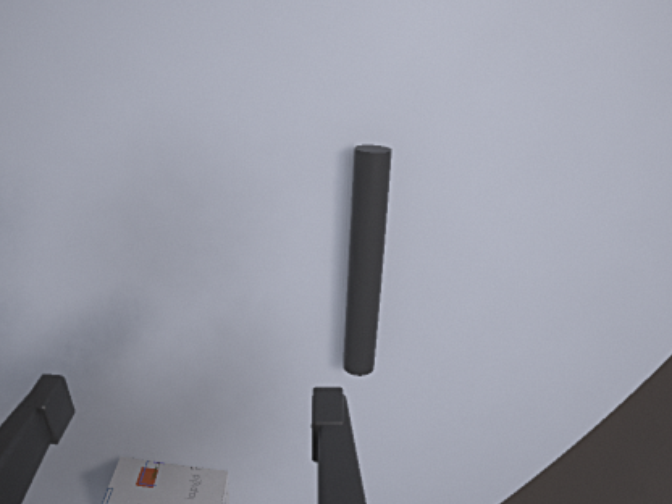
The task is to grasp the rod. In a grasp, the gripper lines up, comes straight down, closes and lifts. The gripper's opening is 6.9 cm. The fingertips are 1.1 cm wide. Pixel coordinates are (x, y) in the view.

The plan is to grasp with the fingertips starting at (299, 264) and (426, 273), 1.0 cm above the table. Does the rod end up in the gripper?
Yes
